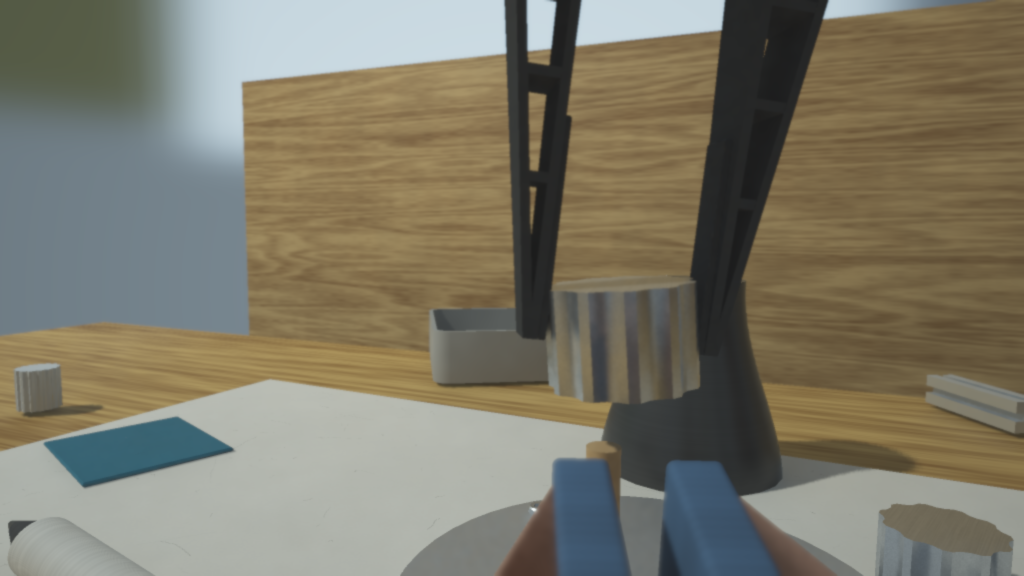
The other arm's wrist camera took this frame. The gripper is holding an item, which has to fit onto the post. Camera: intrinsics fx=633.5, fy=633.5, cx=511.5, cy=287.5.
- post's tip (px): (603, 446)
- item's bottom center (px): (623, 382)
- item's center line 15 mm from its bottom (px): (619, 305)
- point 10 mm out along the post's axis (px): (604, 396)
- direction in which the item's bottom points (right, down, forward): [0.06, 0.99, 0.10]
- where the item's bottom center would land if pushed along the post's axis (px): (621, 448)

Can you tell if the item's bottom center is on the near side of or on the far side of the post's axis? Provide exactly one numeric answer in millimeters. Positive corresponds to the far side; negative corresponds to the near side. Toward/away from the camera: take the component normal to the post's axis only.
-0.5

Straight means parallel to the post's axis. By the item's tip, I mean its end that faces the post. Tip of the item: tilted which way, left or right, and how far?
4° to the right

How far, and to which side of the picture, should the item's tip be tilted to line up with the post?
4° to the left

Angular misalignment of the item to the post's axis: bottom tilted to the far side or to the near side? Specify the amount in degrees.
far side, 1°

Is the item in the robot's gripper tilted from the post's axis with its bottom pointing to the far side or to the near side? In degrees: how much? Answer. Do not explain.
far side, 1°

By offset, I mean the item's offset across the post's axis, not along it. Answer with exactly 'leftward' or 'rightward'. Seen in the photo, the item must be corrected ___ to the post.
leftward
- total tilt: 4°
